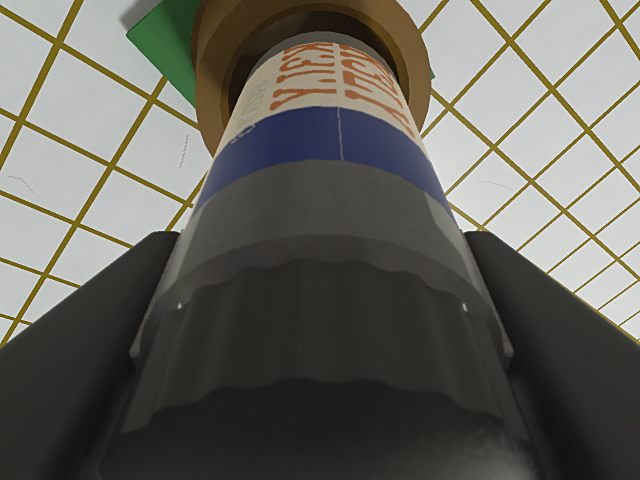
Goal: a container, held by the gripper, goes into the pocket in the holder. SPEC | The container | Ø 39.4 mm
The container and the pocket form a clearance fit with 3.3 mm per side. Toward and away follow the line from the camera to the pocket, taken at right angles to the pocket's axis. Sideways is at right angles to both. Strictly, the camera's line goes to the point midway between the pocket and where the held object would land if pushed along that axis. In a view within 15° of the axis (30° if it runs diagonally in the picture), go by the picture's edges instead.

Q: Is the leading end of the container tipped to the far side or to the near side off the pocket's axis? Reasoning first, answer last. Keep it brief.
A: Leading end at (321, 114)
50 mm back along its center line: (321, 230)
If it were straight, that would be at (379, 236)
The difference has a component of 26.0 px to the near side
At about 4.73 px/mm, that's 26.0 / 4.73 = 5.5 mm
Its rear end leans asin(5.5 / 50) = 6° that way, so its leading end points to the far side
Answer: far side
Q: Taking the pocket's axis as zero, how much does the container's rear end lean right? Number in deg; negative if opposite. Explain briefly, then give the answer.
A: Leading end at (321, 114)
50 mm back along its center line: (321, 230)
If it were straight, that would be at (379, 236)
The difference has a component of 49.1 px left
At about 6.16 px/mm, that's 49.1 / 6.16 = 8.0 mm
Its rear end leans asin(8.0 / 50) = 9° that way, so its leading end points right
Answer: -9
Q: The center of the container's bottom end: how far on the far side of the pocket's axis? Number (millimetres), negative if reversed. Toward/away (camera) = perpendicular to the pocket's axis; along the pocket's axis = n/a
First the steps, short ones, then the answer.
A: Leading end at (321, 114), pocket at (317, 108)
Gap along the axis ≈ 7.6 mm
Pushed straight in, it lands at (316, 103)
Its miss has a component of 5.2 px to the near side
Scale that way ≈ 3.61 px/mm
Offset = 5.2 / 3.61 = 1.4 mm
Answer: -1.4
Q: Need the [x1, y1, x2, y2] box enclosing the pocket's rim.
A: [228, 12, 401, 183]
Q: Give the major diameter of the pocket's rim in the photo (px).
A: 178
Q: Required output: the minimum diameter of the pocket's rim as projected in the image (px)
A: 166
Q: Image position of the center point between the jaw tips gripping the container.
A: (321, 242)
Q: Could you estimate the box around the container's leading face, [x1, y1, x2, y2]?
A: [250, 39, 392, 177]
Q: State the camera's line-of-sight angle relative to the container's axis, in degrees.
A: 21
